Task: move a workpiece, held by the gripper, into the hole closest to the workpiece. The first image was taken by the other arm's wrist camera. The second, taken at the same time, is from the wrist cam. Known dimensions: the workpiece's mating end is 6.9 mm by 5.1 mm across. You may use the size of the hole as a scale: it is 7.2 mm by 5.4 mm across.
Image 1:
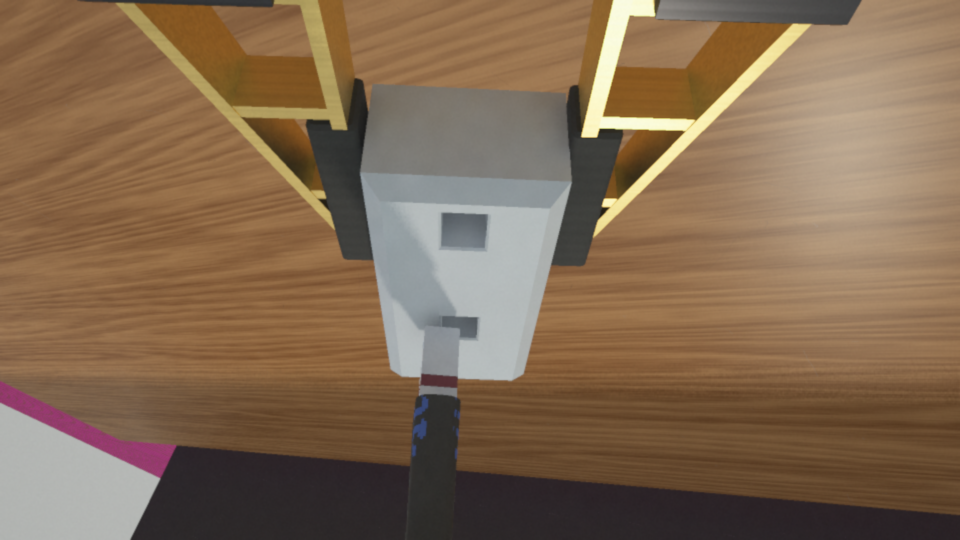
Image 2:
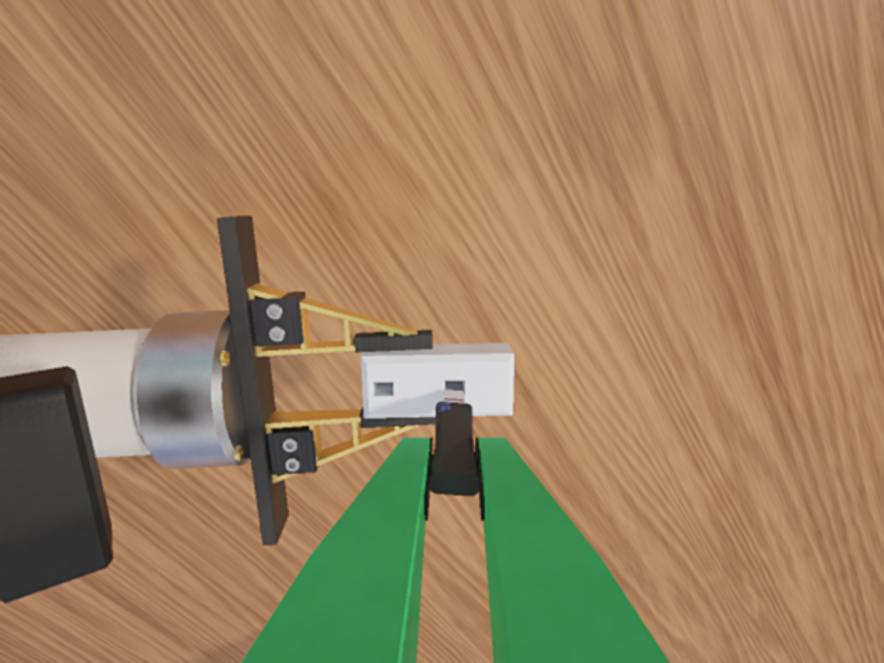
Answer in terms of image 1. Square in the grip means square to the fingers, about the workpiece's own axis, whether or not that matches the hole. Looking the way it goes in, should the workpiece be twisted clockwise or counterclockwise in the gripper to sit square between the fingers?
It should be twisted counterclockwise in the gripper.

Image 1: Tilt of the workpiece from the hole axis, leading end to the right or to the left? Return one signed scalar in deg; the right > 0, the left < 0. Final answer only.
0.5

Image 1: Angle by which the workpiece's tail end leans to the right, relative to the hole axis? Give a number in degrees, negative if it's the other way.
-0.5

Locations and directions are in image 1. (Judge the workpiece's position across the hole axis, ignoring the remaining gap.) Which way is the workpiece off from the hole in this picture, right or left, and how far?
Left, 2.7 mm

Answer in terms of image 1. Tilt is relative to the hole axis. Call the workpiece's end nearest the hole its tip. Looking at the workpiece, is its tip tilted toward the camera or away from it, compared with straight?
away

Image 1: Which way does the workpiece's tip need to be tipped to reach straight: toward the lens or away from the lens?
Toward the lens, by 2.8°.
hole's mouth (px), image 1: [459, 328]
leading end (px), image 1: [440, 337]
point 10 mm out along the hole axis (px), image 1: [456, 391]
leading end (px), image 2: [453, 396]
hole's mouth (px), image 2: [454, 388]
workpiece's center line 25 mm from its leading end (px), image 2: [454, 427]
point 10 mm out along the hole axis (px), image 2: [456, 398]
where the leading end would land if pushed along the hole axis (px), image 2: [453, 395]
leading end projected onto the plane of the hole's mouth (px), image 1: [441, 326]
